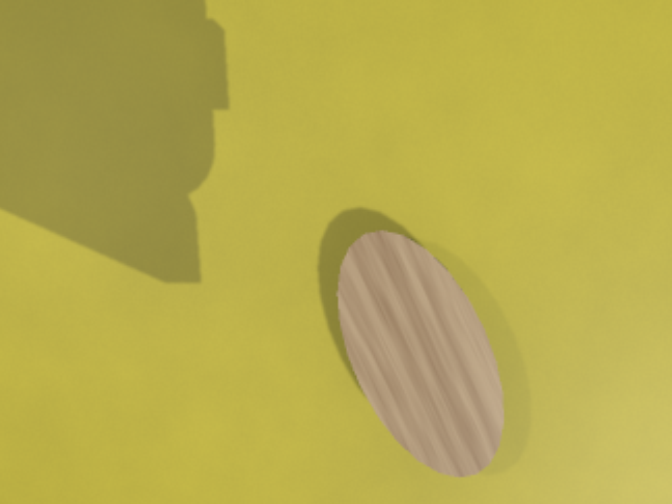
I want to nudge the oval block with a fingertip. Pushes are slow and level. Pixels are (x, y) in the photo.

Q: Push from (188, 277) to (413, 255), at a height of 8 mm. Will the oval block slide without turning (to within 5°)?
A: No.
